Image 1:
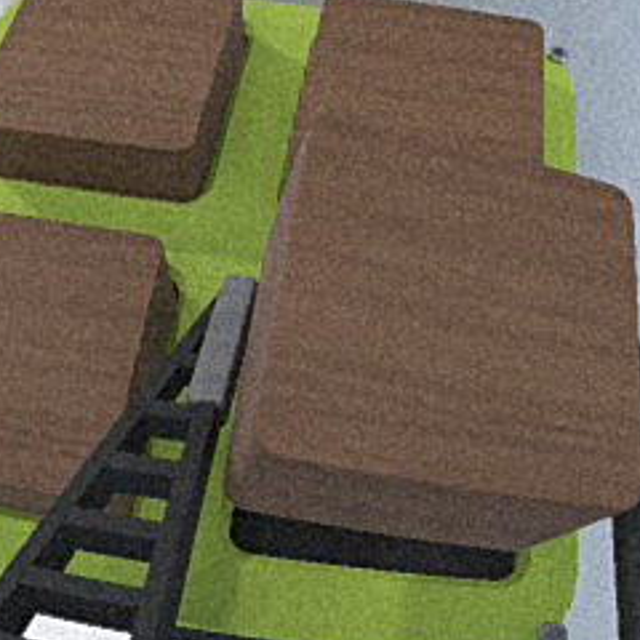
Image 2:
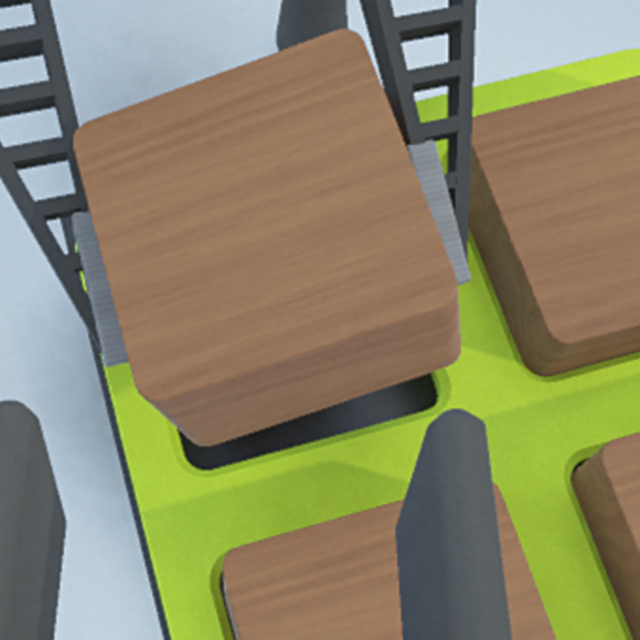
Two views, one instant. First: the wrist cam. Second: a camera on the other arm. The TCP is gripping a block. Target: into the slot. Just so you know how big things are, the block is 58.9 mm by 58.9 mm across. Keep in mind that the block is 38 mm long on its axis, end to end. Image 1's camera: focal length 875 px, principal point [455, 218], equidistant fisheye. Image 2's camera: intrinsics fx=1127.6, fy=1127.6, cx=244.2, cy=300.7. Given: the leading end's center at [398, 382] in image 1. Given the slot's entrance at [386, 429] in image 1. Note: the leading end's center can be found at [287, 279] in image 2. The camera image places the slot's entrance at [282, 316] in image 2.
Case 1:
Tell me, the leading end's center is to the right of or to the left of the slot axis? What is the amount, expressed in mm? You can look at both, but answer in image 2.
0 mm
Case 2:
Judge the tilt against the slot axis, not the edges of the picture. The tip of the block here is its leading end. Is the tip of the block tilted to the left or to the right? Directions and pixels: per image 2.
The tip is tilted to the right.
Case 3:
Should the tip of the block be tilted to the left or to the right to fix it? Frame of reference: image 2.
The tip should be tilted to the left.
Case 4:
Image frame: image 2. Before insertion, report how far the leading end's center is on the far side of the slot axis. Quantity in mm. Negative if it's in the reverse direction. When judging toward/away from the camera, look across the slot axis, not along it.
-1
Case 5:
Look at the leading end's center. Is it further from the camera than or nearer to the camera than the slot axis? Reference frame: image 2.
Nearer
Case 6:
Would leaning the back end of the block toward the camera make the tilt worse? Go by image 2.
Yes
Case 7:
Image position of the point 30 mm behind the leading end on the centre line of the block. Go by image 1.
[454, 320]
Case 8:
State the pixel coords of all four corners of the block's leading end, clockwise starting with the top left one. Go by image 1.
[272, 213], [542, 280], [535, 554], [218, 504]
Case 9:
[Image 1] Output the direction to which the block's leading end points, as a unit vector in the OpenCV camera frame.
[-0.35, 0.48, 0.80]
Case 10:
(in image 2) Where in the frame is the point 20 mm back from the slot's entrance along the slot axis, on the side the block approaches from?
[285, 282]
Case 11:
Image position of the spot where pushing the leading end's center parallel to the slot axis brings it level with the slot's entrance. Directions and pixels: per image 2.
[283, 321]
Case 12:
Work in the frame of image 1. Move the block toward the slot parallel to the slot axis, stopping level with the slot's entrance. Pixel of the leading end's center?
[387, 423]
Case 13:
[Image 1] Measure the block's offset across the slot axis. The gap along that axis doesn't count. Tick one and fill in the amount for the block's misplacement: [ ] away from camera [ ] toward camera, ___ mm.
Away from camera, 1 mm
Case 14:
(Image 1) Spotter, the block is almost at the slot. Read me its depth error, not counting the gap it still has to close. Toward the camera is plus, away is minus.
-1 mm
